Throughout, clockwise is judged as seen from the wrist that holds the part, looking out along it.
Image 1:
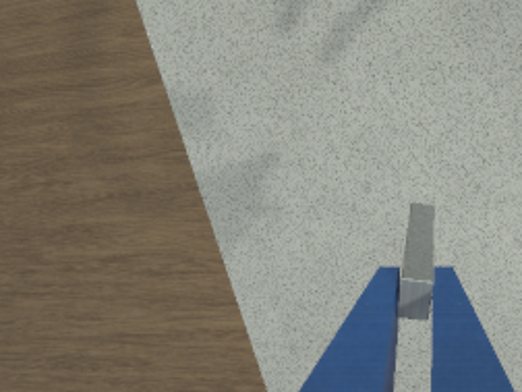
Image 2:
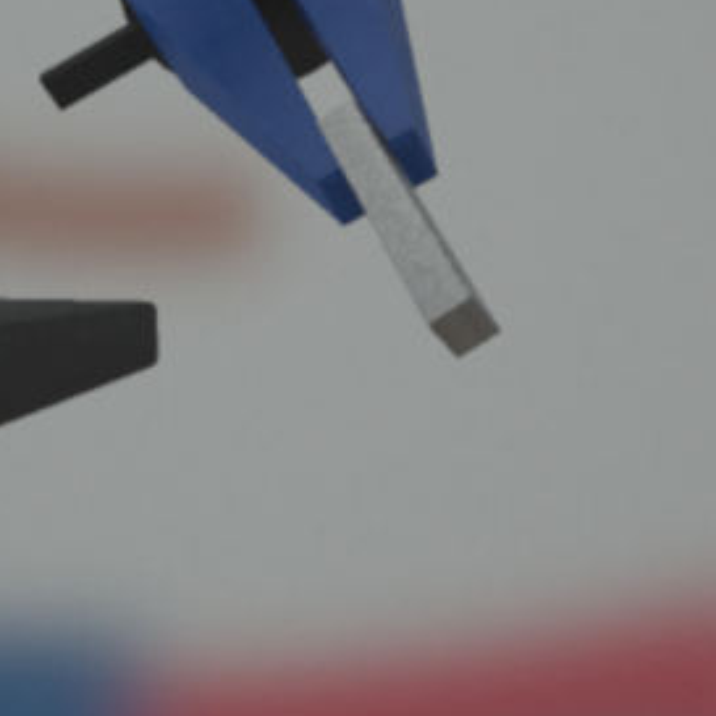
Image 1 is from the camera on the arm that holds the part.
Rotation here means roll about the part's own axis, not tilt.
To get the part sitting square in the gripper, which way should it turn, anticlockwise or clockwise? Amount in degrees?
anticlockwise, 8 degrees
